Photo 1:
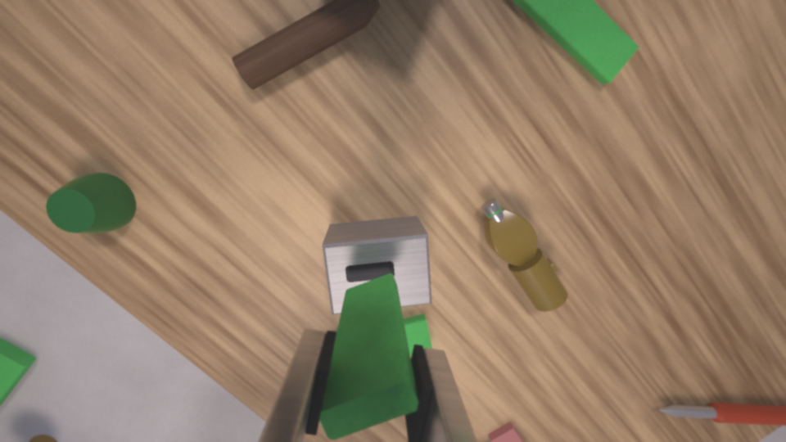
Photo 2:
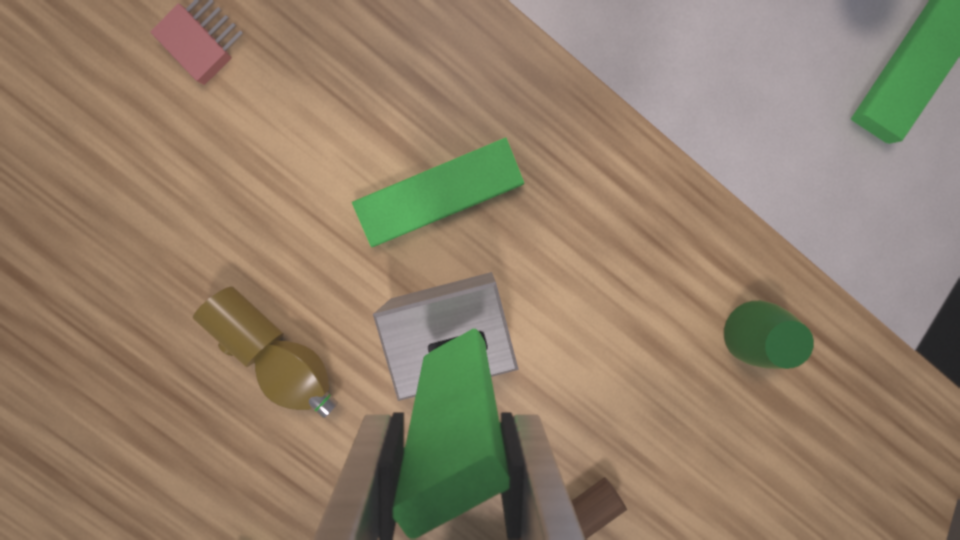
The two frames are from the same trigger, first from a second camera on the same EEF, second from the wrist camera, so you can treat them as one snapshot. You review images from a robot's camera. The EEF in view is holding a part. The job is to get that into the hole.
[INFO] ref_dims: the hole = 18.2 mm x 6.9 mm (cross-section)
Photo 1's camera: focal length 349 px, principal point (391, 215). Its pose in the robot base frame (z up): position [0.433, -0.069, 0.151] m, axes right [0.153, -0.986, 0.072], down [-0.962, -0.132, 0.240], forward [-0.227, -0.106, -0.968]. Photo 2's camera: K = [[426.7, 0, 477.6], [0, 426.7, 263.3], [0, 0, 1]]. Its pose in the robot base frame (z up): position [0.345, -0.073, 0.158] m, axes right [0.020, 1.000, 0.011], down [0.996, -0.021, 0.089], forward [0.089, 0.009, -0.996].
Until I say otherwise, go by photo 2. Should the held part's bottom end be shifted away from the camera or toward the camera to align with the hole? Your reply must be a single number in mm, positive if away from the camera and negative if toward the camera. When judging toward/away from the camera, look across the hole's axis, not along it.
1.9
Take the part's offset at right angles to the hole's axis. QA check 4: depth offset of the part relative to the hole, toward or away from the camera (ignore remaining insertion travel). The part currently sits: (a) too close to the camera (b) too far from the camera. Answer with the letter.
a
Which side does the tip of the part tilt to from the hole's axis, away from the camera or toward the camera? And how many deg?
toward, 4°
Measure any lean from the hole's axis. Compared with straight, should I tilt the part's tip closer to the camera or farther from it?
Farther from the camera.
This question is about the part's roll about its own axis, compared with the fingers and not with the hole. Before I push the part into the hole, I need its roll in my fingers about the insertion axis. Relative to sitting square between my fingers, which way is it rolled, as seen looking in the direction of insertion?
Counterclockwise
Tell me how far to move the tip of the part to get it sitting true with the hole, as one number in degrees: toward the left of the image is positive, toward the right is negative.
-3°
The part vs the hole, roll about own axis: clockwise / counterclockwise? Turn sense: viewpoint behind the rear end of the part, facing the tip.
counterclockwise
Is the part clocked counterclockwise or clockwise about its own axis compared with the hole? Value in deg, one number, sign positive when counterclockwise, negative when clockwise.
15
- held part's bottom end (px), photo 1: (371, 289)
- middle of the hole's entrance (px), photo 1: (370, 271)
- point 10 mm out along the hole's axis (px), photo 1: (370, 283)
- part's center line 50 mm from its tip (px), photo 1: (369, 379)
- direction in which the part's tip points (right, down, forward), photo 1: [-0.05, -0.16, 0.99]
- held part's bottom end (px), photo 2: (454, 351)
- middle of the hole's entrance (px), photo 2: (457, 347)
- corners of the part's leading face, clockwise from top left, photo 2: (421, 357), (475, 326), (486, 345), (432, 375)
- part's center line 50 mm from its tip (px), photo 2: (452, 460)
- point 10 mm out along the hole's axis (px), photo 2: (456, 357)
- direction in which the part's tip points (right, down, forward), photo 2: [-0.05, -0.16, 0.99]
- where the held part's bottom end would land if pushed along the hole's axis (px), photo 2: (455, 341)
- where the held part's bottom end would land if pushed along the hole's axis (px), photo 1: (371, 276)
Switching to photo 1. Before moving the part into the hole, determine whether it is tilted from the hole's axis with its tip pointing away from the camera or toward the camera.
away
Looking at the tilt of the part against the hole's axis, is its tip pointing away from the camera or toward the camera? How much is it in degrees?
away, 5°
